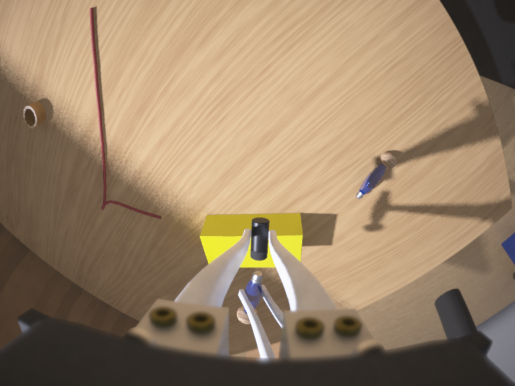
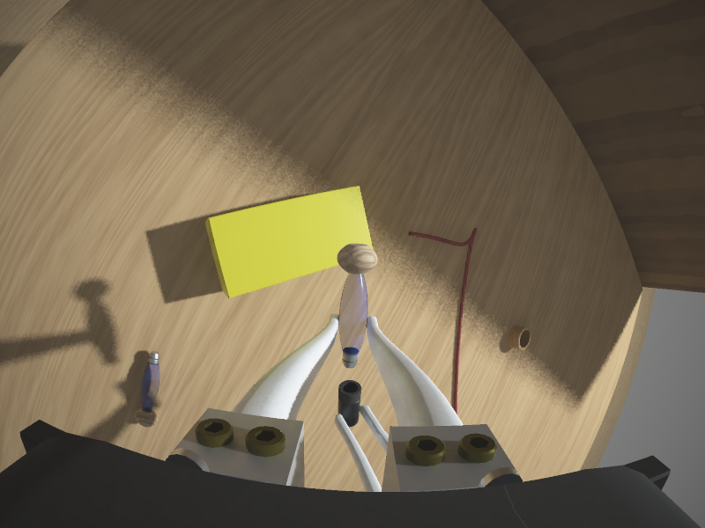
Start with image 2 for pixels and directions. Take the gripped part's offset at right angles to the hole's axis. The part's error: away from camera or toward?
Away from the camera.
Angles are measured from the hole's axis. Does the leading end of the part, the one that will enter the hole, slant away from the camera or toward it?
toward
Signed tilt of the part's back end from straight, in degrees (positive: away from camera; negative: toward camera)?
+16°
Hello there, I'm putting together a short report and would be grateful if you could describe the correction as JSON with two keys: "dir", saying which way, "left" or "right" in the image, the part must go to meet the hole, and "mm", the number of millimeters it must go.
{"dir": "right", "mm": 0.8}
